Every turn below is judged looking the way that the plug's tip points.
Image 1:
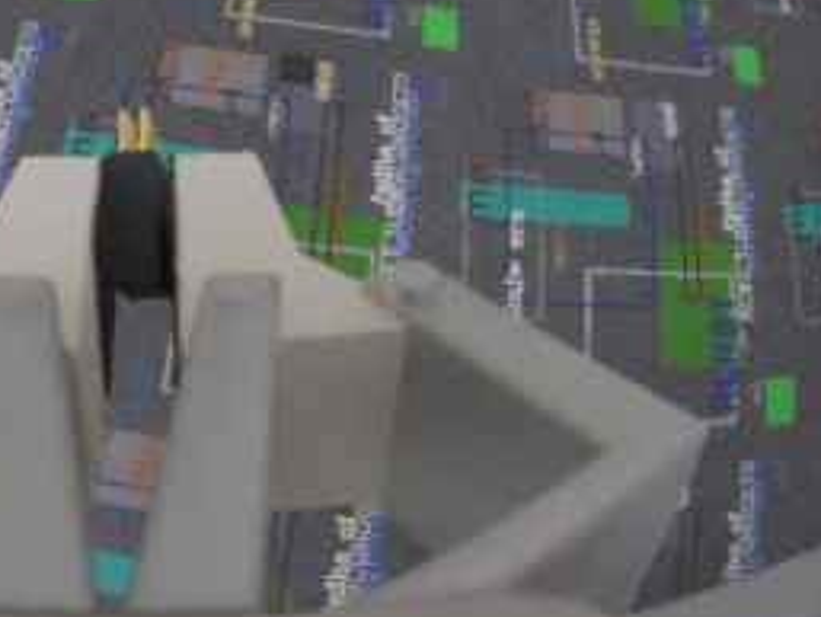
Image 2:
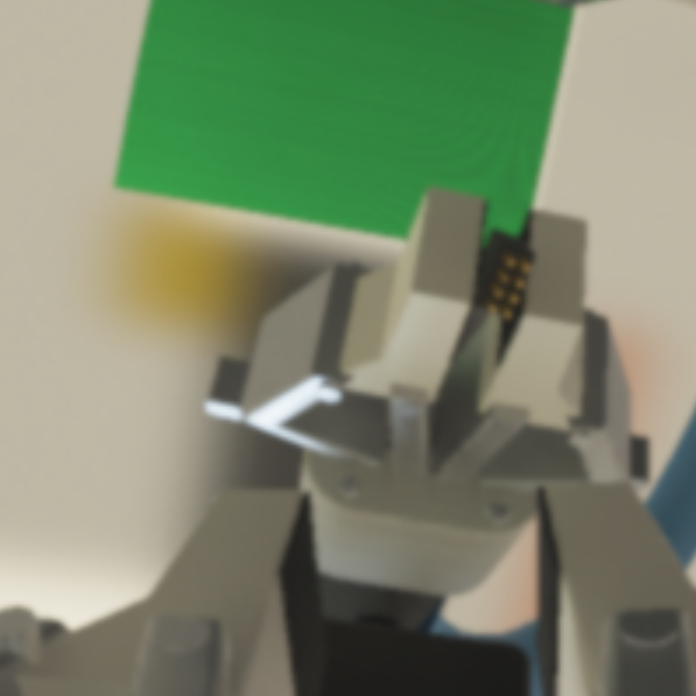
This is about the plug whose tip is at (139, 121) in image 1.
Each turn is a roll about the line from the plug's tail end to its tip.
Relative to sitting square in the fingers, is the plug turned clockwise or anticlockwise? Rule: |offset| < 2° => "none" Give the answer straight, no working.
anticlockwise
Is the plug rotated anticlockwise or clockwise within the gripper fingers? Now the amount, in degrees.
anticlockwise, 8.7°
